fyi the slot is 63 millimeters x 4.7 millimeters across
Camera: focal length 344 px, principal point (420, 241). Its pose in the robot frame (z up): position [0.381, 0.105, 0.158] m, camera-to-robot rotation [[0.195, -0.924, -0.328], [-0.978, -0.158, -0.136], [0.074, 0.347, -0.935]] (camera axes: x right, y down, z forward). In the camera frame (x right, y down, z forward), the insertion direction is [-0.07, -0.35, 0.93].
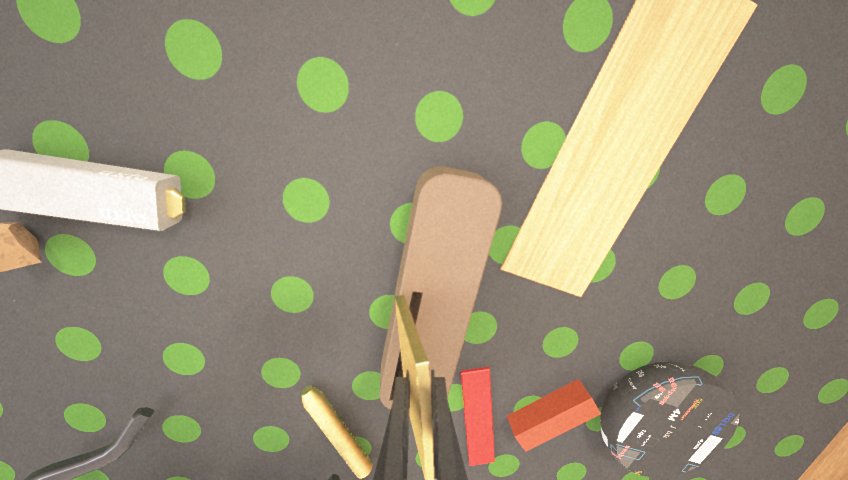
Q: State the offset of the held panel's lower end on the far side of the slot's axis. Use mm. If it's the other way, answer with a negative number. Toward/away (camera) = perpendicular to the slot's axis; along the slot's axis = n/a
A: 0
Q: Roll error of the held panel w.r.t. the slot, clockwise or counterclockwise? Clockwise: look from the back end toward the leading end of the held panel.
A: counterclockwise
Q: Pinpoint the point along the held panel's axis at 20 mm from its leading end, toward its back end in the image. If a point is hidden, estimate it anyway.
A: (414, 383)
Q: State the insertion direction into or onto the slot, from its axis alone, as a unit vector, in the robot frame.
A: [0.00, 0.00, -1.00]
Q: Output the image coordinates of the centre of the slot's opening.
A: (405, 349)
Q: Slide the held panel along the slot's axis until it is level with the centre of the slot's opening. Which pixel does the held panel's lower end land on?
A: (405, 349)
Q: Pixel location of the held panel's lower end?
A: (405, 351)
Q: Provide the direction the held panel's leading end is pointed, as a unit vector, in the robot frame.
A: [0.00, 0.16, -0.99]
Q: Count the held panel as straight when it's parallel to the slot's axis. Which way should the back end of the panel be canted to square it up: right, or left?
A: It should be canted left.
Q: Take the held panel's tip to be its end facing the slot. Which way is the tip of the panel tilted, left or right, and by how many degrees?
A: Left, 8.8 degrees
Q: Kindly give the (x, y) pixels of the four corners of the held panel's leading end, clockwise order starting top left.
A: (394, 296), (404, 294), (414, 399), (406, 401)
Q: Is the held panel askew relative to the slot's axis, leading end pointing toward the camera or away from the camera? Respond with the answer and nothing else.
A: toward
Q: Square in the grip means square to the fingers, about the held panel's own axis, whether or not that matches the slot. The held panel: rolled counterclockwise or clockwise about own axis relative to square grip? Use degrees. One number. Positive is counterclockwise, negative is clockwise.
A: +3.8
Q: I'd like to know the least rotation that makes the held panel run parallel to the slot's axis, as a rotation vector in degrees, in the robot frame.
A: [-9, 0, 0]
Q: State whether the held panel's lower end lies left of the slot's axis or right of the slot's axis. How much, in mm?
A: 0 mm
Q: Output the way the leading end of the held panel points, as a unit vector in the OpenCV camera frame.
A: [-0.23, -0.37, 0.90]
